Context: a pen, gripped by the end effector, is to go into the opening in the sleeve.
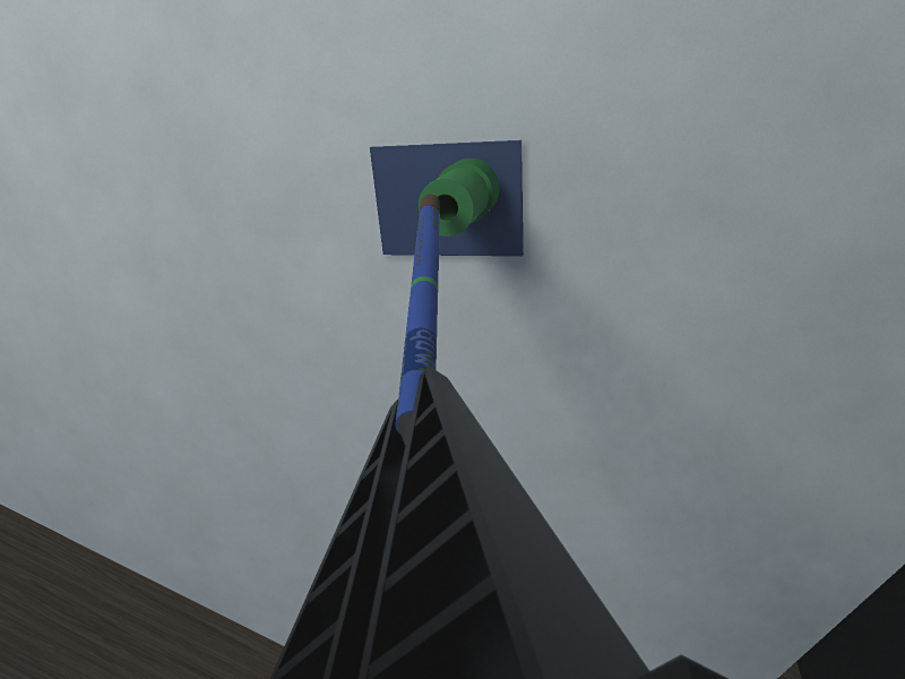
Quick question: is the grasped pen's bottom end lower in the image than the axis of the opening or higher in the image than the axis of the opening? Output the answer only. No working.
higher
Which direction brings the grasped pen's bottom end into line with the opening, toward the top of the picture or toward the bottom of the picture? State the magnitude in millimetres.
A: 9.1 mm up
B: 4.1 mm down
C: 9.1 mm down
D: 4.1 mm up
B
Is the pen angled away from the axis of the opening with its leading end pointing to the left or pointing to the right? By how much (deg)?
left, 16°
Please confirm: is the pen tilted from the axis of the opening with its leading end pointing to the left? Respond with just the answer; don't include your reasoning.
yes
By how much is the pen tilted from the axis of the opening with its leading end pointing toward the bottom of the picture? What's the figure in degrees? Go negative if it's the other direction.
-7
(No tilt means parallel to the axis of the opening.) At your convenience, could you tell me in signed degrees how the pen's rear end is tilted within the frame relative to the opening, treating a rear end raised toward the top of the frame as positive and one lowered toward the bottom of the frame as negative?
-7°
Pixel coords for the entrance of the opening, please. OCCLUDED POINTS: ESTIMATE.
(445,208)
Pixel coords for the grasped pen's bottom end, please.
(430,203)
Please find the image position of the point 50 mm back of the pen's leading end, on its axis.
(426,254)
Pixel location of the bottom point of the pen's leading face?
(430,210)
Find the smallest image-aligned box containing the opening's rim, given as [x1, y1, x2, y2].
[433, 195, 457, 220]
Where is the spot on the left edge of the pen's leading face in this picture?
(422,203)
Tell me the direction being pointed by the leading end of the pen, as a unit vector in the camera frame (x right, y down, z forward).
[-0.01, -0.54, 0.84]
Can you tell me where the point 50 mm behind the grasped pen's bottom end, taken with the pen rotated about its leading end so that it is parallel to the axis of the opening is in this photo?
(383,235)
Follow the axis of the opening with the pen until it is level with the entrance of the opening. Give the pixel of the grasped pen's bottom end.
(437,197)
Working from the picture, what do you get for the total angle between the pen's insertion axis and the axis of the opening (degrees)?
18°
